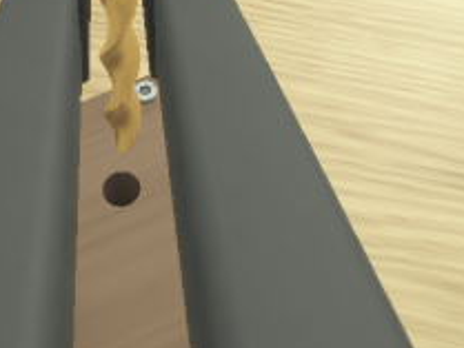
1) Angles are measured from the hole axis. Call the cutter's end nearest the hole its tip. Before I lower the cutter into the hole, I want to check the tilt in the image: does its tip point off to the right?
No
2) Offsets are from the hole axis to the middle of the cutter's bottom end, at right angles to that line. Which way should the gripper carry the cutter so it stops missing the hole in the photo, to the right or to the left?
It should carry it to the left.
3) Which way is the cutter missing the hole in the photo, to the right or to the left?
It's missing it to the right.
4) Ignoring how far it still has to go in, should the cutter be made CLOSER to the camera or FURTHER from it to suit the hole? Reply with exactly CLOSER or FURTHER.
FURTHER
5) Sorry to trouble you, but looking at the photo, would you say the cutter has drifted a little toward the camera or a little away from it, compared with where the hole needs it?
toward
